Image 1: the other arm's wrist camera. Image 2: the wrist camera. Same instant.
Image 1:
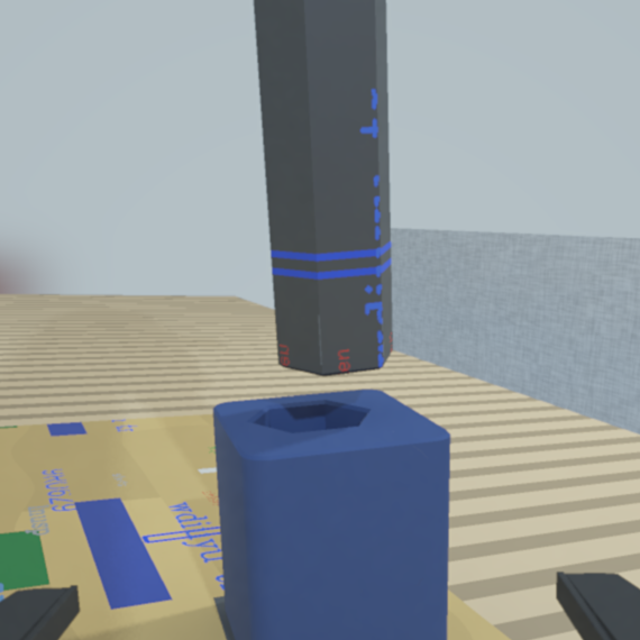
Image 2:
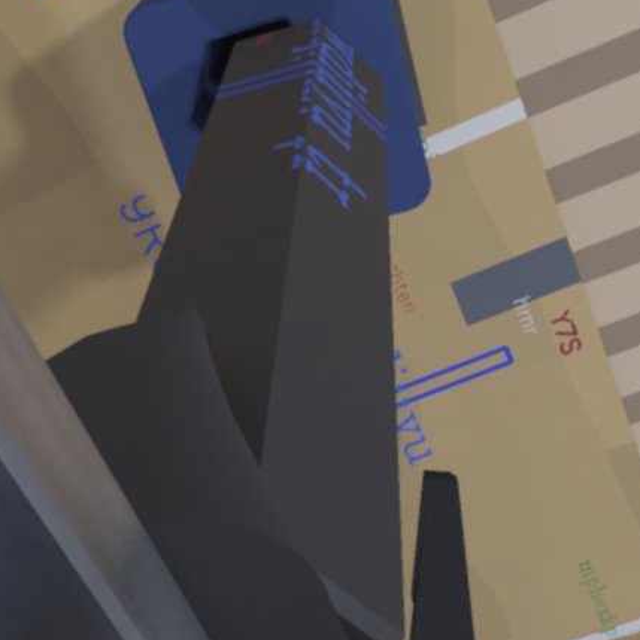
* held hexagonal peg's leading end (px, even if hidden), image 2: (299, 100)
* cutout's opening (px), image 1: (310, 415)
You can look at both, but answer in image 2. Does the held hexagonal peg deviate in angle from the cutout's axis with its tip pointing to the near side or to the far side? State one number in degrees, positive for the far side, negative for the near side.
-5
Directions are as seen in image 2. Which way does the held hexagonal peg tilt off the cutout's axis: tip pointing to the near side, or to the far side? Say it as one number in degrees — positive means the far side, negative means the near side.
-5
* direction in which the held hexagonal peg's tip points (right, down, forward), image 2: [0.07, -0.56, 0.82]
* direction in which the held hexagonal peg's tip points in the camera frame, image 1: [0.04, 0.95, 0.32]
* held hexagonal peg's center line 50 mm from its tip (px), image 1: (328, 174)
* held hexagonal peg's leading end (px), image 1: (336, 360)
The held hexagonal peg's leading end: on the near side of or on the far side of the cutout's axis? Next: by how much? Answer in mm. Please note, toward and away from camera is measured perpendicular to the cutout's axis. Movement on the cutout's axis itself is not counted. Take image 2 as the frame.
near side, 5.3 mm
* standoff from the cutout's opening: 14.5 mm
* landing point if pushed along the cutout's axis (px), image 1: (338, 410)
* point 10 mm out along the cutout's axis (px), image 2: (261, 113)
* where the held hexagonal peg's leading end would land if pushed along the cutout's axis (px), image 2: (302, 81)
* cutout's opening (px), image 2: (265, 100)
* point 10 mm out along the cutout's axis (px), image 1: (309, 380)
